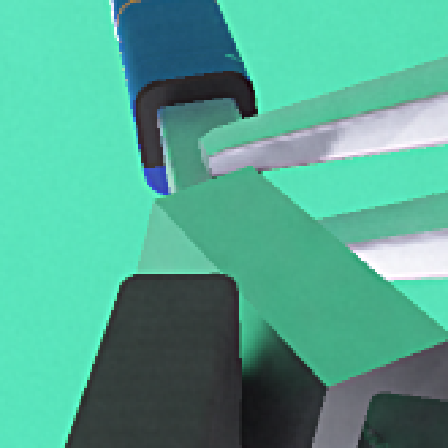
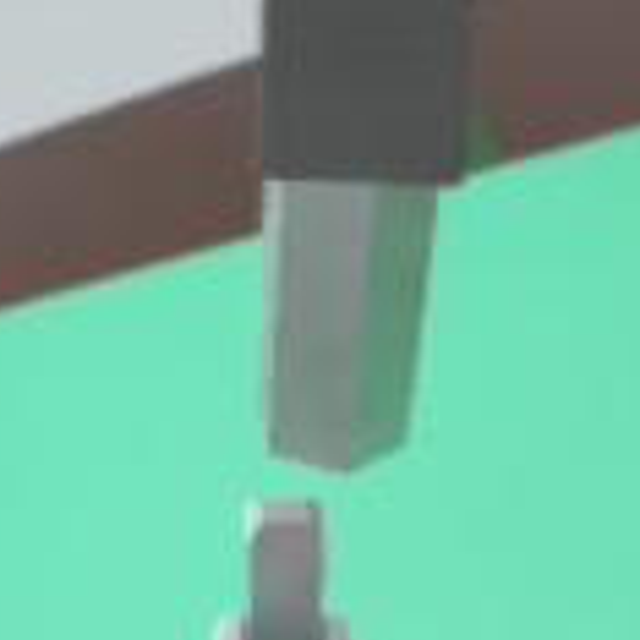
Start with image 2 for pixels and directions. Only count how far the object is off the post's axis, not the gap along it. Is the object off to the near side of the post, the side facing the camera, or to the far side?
far

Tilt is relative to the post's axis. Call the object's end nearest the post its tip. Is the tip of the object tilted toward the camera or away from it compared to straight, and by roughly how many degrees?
Away from the camera, 11°

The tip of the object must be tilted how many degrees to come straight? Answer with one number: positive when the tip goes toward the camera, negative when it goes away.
+11°

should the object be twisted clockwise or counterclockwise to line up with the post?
counterclockwise

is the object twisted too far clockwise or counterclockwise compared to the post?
clockwise

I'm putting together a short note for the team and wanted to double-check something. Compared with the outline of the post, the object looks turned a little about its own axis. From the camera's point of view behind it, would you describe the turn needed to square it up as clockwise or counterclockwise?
Counterclockwise

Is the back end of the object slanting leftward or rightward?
It slants rightward.

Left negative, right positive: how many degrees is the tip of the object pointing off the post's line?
-2°

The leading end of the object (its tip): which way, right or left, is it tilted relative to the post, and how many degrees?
Left, 2°

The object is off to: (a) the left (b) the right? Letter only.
b

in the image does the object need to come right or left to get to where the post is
left

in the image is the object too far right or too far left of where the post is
too far right
